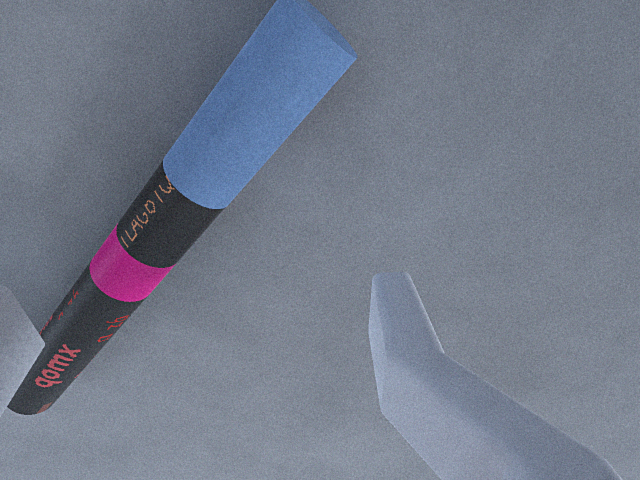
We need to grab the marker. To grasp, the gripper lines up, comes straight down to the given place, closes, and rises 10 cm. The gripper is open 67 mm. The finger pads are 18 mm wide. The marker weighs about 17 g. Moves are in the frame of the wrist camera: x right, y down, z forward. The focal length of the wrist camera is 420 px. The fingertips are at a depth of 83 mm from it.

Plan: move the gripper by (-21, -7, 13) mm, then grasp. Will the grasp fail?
Yes.

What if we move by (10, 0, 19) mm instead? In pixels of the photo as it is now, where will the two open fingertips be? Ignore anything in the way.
(123, 303) and (401, 294)

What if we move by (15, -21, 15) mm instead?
(137, 214) and (426, 205)
